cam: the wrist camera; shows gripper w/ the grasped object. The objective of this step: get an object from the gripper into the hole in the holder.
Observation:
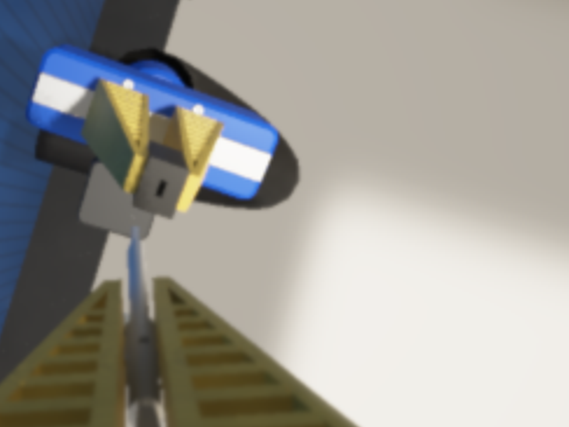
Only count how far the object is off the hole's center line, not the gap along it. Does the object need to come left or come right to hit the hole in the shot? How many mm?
Right, 8.1 mm
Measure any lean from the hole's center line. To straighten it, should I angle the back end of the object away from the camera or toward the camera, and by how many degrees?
Toward the camera, 12 degrees
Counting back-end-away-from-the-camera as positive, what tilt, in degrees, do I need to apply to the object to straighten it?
-12 degrees
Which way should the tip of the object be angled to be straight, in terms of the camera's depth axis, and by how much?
Away from the camera, 12°
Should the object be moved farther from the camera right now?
No
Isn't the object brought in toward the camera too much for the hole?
No
